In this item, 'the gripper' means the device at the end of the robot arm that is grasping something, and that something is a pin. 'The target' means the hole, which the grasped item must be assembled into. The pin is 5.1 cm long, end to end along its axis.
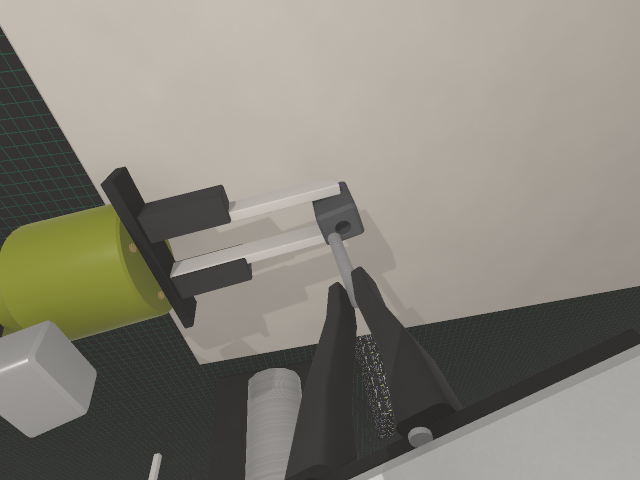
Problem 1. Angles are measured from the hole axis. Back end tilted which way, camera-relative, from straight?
Away from the camera.
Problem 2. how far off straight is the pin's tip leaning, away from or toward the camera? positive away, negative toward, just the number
-7.1°
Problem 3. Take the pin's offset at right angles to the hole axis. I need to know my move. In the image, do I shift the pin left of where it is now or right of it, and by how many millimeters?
Right of it, 6.9 mm
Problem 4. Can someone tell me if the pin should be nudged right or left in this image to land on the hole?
It should be nudged right.
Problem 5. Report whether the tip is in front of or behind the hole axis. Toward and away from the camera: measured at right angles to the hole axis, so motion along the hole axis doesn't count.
behind
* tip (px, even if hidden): (333, 236)
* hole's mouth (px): (343, 228)
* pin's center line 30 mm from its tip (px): (347, 272)
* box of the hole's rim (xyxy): [335, 221, 351, 234]
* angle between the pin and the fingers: 19.3°
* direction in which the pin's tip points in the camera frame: [-0.21, -0.62, 0.76]
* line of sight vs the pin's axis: 41.1°
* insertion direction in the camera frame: [-0.12, -0.55, 0.83]
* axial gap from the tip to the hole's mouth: 0.5 mm
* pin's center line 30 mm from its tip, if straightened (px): (342, 268)
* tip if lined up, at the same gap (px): (343, 228)
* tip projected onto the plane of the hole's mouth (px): (333, 236)
